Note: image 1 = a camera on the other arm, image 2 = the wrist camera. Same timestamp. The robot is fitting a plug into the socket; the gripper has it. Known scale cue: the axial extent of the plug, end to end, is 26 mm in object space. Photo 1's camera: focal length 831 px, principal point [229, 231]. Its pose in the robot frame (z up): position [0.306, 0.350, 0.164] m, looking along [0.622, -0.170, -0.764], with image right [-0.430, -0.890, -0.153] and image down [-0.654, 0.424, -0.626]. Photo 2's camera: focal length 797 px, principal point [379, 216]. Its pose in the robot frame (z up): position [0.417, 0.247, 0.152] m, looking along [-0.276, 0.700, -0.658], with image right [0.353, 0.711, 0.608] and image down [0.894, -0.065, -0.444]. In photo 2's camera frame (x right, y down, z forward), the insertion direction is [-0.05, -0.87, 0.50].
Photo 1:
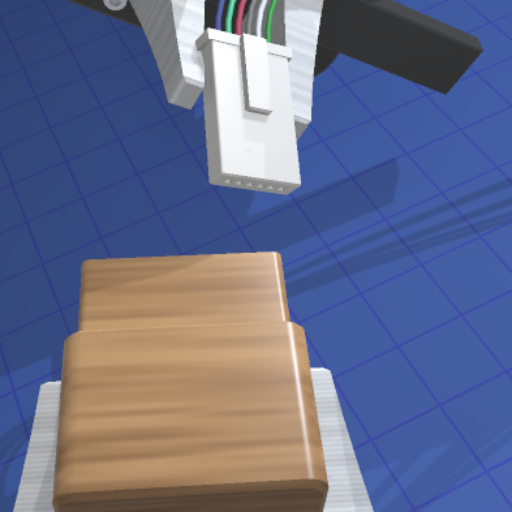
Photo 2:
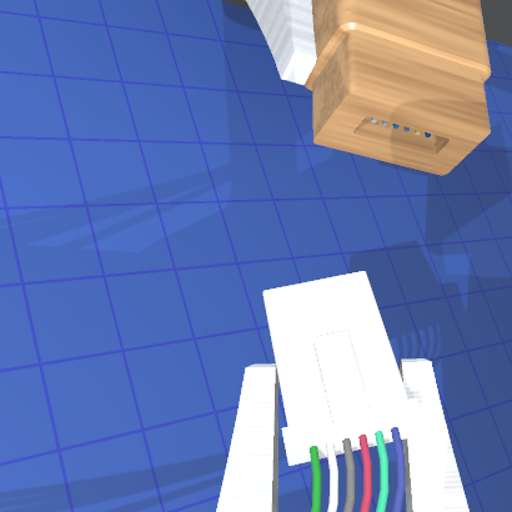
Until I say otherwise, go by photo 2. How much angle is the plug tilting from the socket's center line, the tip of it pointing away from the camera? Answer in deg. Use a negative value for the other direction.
20

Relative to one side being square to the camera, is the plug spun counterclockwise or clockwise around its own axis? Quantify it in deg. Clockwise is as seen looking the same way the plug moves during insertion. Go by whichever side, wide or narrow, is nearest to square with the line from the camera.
Clockwise, 5 deg

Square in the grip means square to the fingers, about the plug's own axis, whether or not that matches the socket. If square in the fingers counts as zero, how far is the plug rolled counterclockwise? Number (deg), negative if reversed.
3

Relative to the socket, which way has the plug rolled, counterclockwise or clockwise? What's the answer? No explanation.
Counterclockwise

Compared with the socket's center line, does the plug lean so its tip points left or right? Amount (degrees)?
Left, 11 deg

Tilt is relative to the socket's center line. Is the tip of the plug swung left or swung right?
It's swung left.

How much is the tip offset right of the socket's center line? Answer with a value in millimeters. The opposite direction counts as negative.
-14

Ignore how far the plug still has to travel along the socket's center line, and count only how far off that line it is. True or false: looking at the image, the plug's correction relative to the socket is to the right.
True
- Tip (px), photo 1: [255, 185]
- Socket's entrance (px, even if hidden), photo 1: [183, 291]
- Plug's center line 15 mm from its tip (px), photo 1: [248, 101]
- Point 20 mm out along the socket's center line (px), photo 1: [178, 184]
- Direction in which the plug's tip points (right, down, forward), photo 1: [0.07, 0.94, -0.32]
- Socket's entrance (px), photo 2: [402, 136]
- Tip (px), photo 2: [315, 290]
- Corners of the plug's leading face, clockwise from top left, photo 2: [261, 289], [365, 268], [366, 290], [266, 311]
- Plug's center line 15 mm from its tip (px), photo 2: [336, 369]
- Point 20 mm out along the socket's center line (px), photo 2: [411, 246]
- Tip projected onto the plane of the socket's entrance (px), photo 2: [313, 142]
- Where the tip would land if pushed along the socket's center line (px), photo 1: [272, 317]
